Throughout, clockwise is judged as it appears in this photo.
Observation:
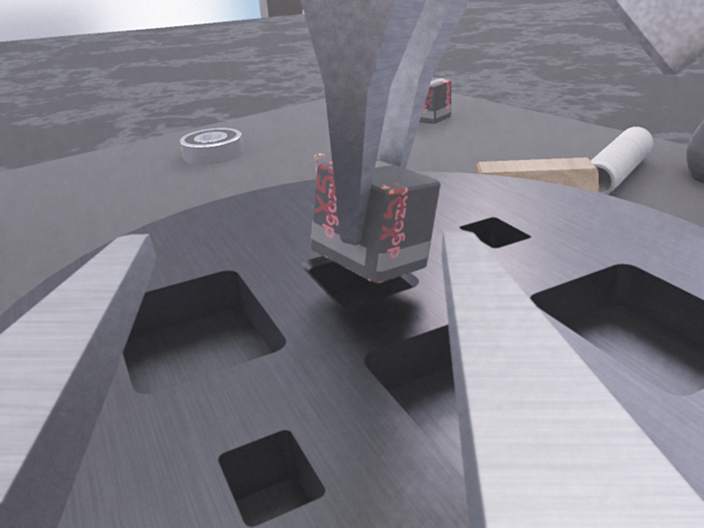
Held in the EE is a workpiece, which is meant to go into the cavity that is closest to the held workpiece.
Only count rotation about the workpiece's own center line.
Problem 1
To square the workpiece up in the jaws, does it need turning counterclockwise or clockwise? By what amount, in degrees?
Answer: 26° counterclockwise
